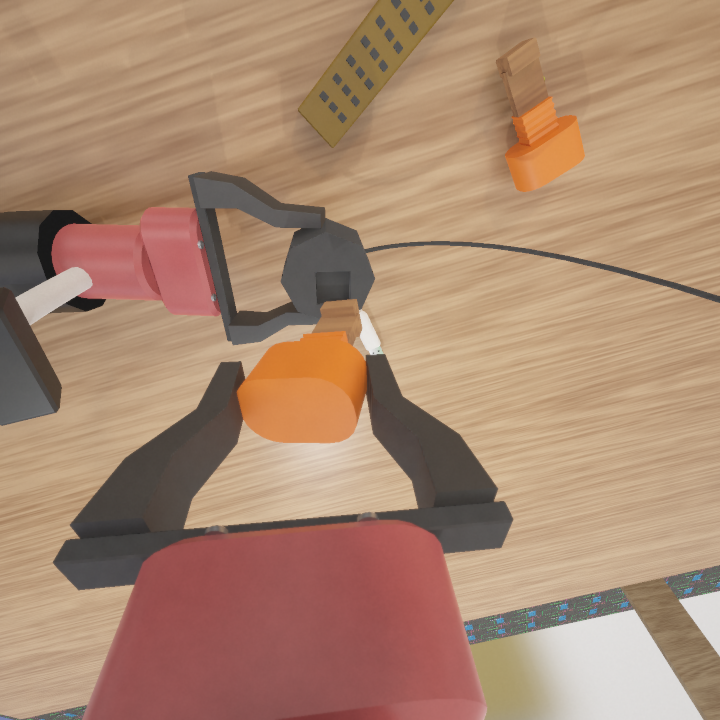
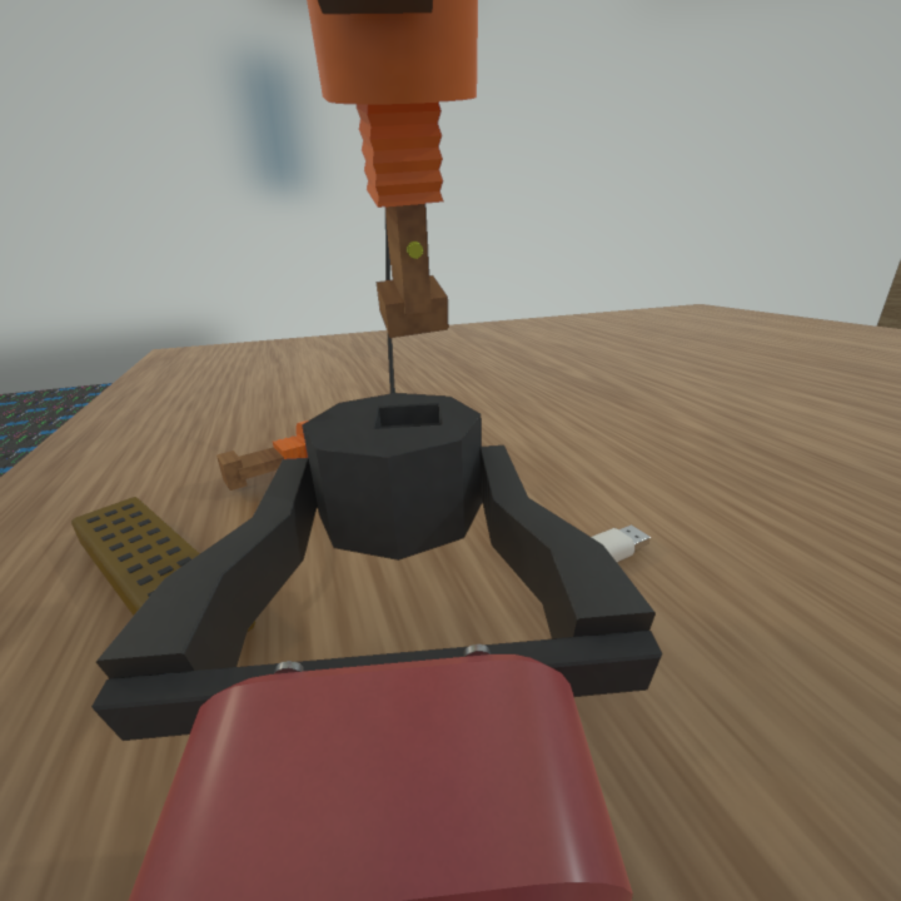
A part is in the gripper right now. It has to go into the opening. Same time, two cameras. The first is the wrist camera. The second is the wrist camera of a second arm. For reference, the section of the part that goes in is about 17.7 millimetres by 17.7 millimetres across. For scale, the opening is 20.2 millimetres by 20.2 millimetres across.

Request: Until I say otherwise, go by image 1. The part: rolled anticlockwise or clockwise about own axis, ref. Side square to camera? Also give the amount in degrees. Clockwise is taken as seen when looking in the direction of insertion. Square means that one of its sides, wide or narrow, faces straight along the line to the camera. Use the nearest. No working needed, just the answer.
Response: 36° anticlockwise
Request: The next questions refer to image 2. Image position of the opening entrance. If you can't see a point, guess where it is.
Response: (408, 415)
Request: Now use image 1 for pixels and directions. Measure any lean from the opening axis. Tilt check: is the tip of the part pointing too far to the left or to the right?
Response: right
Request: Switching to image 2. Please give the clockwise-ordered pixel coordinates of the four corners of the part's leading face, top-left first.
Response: (381, 314), (433, 307), (447, 330), (390, 338)
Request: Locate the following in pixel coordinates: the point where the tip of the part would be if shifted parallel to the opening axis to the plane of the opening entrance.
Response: (419, 409)
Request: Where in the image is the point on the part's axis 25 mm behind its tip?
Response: (406, 234)
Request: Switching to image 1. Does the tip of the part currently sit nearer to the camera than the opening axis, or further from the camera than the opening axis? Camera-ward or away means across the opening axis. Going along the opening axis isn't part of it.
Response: Further
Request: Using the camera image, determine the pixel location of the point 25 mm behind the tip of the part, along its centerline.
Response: (332, 337)
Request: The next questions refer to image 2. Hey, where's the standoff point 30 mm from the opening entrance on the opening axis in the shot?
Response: (400, 318)
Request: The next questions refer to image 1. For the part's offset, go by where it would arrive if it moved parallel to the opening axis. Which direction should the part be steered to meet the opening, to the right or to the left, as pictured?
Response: It should be steered to the left.
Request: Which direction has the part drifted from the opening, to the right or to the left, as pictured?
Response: It has drifted to the right.
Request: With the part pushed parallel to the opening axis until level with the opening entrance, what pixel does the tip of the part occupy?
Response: (341, 293)
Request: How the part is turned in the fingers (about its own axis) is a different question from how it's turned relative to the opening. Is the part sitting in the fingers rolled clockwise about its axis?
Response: No
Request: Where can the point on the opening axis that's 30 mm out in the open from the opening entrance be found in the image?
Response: (334, 310)
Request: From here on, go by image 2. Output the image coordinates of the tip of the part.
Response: (413, 322)
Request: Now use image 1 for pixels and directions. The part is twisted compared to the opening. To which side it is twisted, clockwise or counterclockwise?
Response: Counterclockwise
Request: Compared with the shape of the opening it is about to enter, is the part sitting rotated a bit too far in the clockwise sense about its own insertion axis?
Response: No
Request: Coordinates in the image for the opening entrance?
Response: (333, 288)
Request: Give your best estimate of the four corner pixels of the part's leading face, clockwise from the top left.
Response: (326, 301), (356, 299), (362, 327), (333, 329)
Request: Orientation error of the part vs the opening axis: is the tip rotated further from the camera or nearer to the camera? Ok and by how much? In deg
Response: 1° further
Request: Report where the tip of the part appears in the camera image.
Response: (344, 314)
